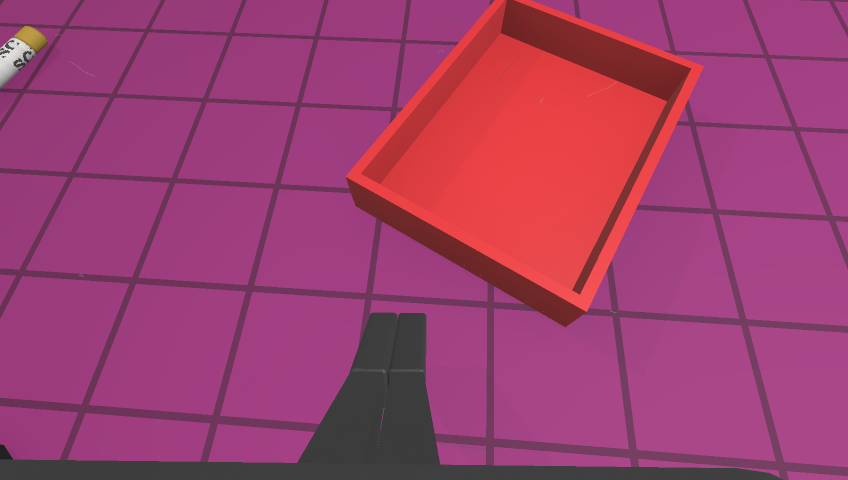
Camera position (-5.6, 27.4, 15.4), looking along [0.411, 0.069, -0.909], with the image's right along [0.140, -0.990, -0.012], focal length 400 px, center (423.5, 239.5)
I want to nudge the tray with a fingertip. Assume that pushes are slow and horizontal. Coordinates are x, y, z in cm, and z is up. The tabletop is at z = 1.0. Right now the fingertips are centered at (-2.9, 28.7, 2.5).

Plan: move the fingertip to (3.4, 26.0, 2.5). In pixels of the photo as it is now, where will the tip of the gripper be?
(497, 172)

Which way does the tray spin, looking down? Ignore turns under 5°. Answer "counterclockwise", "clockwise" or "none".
none
